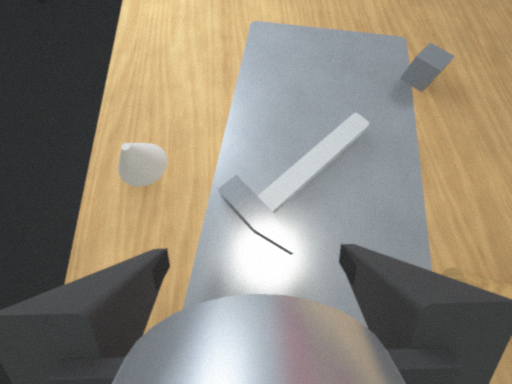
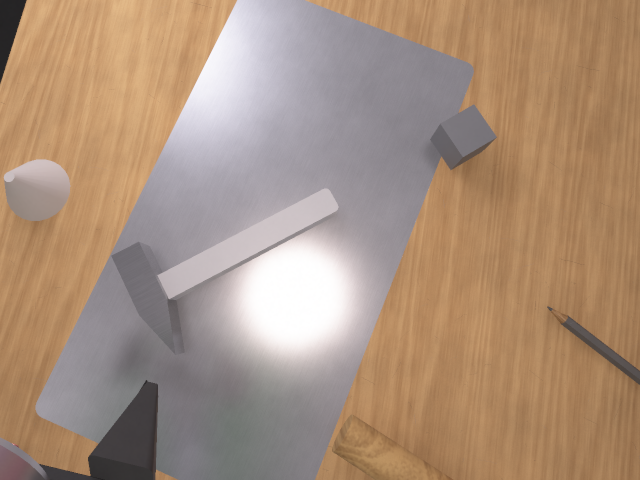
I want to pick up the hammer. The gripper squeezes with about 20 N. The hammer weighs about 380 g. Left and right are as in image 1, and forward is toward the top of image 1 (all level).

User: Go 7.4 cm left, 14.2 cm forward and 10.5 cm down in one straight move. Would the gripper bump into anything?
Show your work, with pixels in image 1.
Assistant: Path of the gripper's tip: [254, 255] to [192, 140]
Height above the table: 10.6 cm to 0.1 cm
After 15.3 cm, a finger hits the cone at [148, 158].
Answer: Yes
